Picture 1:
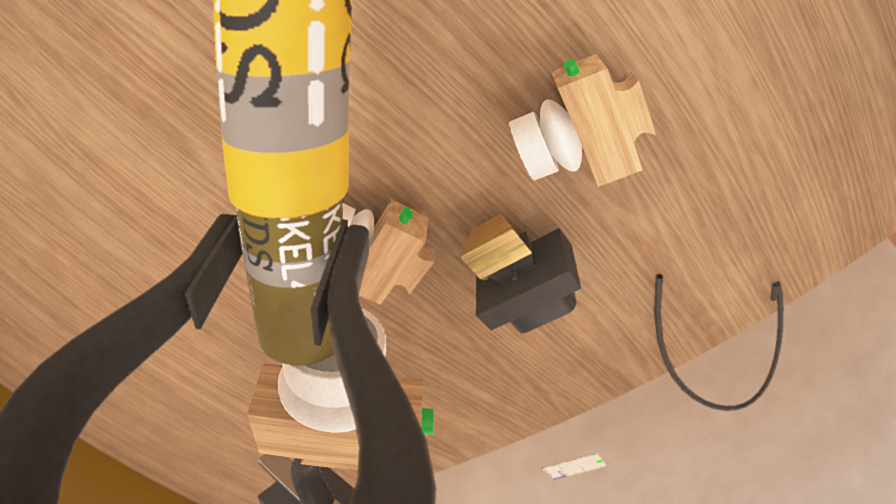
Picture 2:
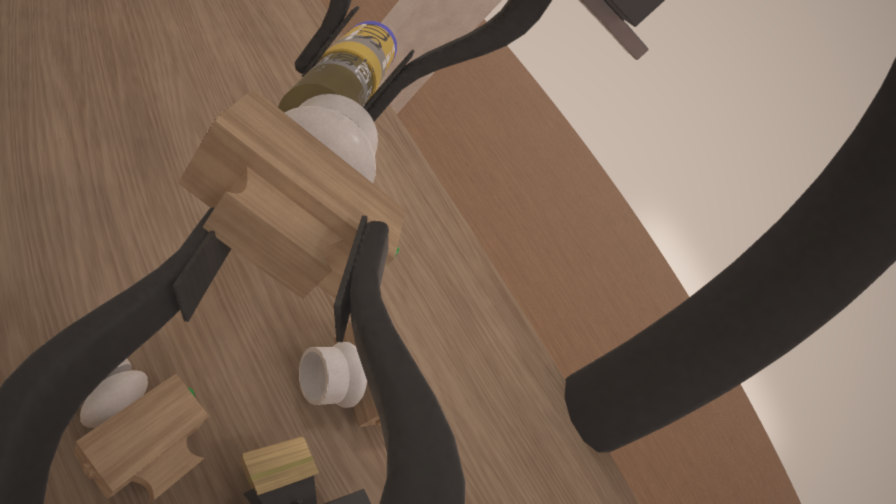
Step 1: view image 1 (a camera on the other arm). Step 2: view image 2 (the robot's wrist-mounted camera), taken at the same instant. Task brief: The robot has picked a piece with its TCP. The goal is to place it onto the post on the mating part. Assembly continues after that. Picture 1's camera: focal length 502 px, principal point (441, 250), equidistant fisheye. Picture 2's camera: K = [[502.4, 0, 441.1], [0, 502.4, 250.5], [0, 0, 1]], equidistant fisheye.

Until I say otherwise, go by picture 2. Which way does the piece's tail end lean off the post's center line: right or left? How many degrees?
left, 1°
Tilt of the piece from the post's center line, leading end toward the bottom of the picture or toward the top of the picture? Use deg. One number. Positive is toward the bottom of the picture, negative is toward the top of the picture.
-1
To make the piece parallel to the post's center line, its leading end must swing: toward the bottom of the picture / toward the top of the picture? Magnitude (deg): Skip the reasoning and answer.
down, 1°
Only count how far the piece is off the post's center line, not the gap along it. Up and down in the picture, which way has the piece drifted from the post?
Down
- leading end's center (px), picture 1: (332, 337)
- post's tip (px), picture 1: (302, 332)
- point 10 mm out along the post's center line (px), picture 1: (305, 359)
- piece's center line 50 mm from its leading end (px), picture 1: (341, 442)
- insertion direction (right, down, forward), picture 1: [0.09, -0.83, -0.55]
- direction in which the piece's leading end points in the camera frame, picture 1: [0.10, -0.81, -0.57]
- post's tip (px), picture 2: (312, 120)
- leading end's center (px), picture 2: (332, 137)
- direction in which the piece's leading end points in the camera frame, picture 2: [0.07, -0.59, 0.81]
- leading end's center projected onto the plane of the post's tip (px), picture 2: (333, 136)
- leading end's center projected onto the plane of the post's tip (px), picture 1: (332, 335)
